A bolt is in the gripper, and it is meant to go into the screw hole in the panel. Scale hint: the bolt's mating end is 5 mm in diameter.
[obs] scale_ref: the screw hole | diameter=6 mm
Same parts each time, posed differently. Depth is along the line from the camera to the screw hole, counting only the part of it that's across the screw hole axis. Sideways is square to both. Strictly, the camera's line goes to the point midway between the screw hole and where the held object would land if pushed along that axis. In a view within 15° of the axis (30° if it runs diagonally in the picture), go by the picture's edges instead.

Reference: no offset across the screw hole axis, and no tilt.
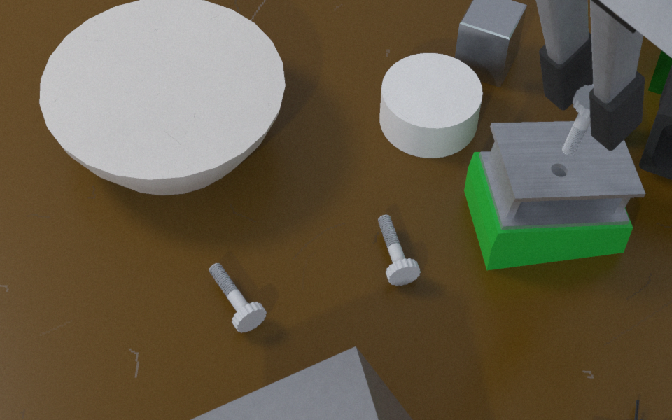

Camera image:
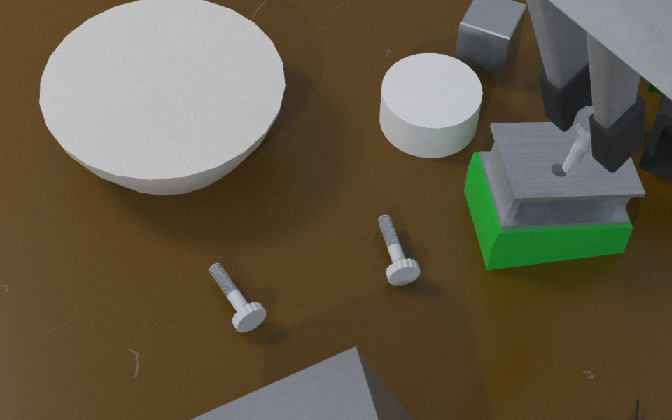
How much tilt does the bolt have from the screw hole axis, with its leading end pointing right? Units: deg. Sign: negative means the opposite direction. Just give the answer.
-1
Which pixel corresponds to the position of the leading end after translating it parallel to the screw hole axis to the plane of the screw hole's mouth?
(560, 186)
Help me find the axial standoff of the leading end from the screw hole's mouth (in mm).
10.0 mm

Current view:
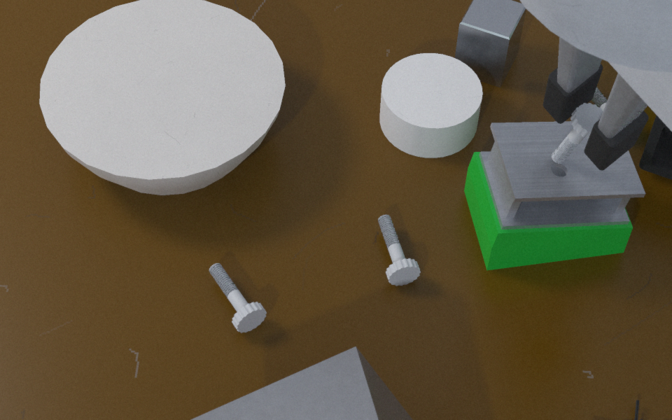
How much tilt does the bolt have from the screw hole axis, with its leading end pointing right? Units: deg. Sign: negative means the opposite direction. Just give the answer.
-10
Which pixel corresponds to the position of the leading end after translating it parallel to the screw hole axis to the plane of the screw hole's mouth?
(556, 161)
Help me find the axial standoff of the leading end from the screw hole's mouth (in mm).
1.8 mm

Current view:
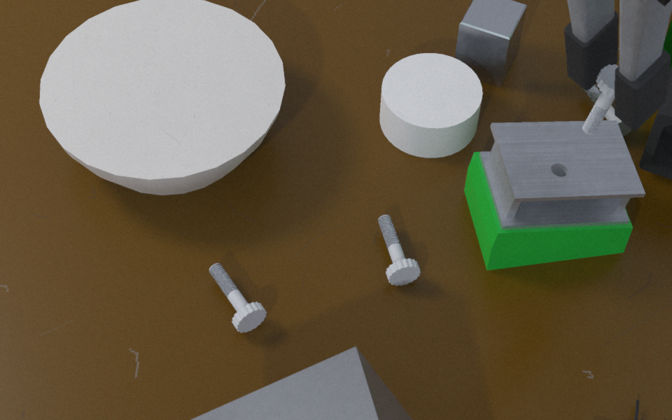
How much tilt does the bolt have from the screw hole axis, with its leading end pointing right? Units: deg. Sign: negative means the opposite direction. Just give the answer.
-2
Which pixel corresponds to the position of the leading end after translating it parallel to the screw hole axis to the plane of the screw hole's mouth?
(573, 160)
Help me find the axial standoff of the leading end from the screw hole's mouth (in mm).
16.8 mm

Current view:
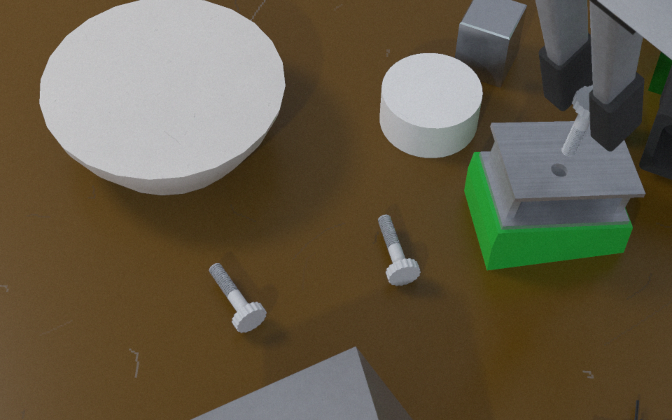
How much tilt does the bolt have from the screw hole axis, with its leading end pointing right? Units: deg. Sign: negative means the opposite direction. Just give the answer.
0
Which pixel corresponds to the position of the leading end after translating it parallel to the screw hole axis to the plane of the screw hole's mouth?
(559, 170)
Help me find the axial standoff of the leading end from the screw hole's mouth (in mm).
10.5 mm

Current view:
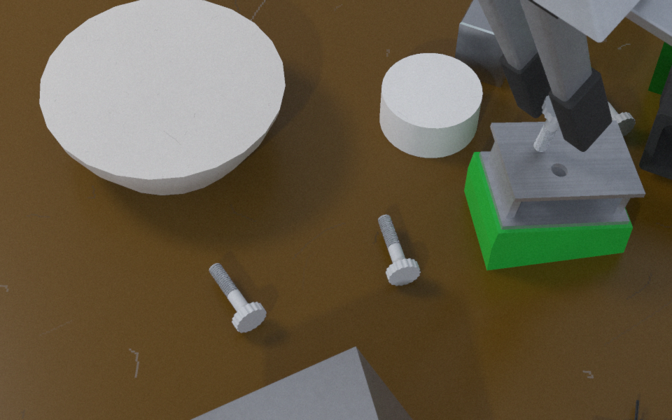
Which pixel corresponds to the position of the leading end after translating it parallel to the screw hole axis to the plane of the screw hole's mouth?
(538, 149)
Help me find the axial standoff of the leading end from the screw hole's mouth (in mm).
1.8 mm

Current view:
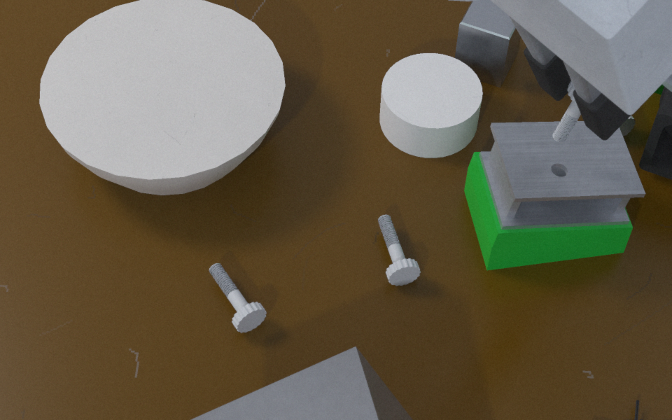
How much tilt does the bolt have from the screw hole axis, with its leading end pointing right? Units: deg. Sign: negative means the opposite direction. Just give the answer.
-4
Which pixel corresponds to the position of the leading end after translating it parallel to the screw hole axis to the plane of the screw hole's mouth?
(549, 157)
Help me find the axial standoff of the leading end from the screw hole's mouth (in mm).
11.2 mm
